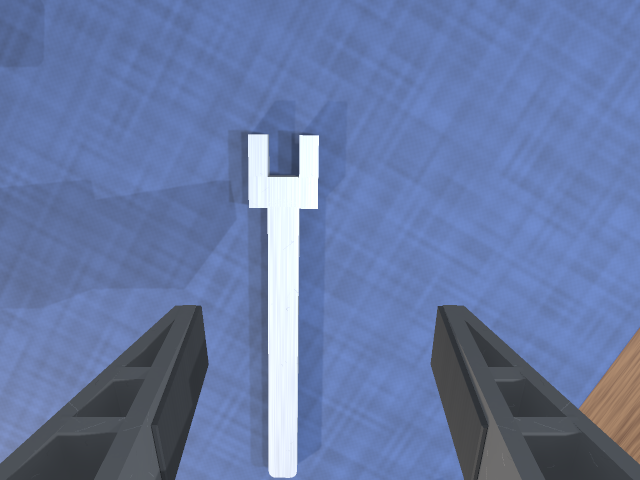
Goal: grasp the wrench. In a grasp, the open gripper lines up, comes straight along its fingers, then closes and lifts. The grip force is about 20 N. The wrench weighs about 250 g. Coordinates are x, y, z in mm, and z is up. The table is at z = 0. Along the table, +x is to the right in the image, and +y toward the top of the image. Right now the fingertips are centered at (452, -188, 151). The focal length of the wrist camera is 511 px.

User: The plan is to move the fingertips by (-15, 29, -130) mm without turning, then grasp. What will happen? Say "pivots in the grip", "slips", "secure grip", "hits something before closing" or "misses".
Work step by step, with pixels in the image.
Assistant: Open fingertips: (231, 172) and (345, 172)
Their height above the table: 20 mm
Way in: clear.
Between the pads: nothing. They close 9 mm short of it.
Answer: misses

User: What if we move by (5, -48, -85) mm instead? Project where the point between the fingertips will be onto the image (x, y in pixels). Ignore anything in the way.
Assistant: (332, 364)

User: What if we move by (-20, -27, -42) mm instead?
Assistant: (259, 365)
